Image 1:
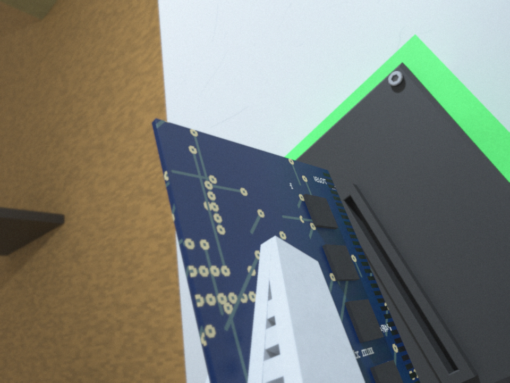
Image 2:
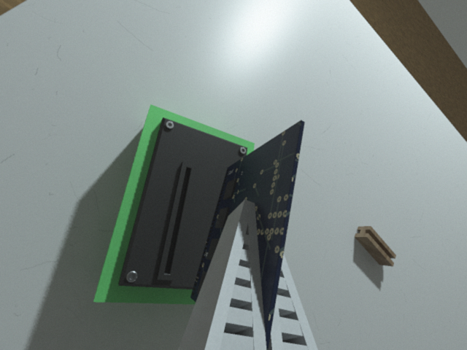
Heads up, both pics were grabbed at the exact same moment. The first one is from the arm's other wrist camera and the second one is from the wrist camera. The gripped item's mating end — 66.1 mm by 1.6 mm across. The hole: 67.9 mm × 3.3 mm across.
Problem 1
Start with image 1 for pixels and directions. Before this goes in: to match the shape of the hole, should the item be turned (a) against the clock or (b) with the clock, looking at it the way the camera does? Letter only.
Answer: a
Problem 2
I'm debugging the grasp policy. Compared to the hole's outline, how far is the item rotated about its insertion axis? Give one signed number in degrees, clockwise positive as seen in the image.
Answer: 7°
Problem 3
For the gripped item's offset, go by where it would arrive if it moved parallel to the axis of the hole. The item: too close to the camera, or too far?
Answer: Too close
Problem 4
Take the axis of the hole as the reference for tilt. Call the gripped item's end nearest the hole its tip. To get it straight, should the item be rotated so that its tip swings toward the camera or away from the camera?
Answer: Away from the camera
